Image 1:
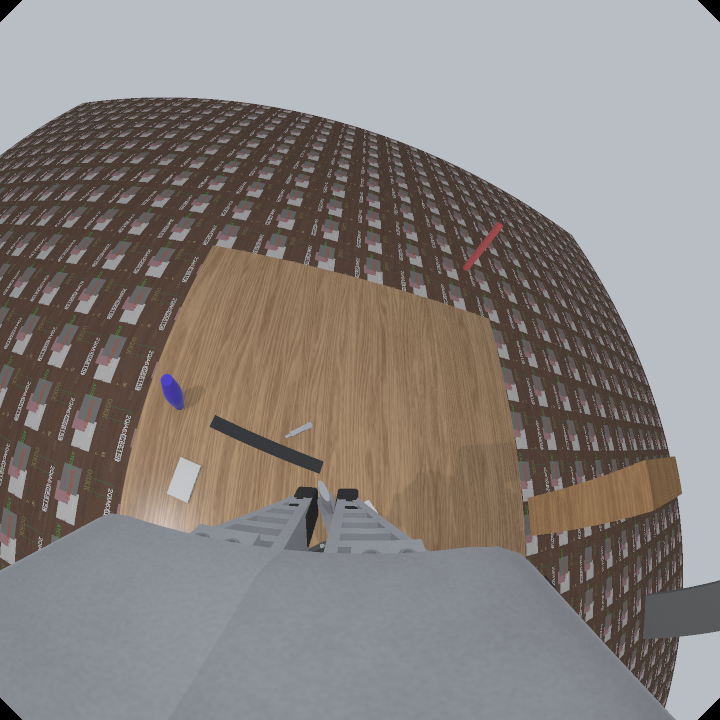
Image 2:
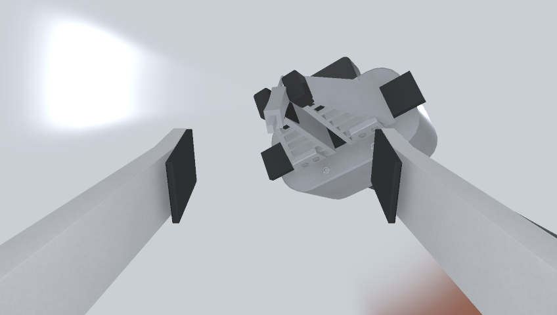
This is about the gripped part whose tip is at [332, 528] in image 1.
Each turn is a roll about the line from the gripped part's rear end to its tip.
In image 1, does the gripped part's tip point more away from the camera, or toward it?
Away
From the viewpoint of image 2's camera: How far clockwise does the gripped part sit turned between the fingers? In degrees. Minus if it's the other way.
25
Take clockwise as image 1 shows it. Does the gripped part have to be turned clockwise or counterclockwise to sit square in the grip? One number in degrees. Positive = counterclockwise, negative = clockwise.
-25
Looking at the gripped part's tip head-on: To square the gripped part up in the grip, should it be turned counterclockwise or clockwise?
Counterclockwise
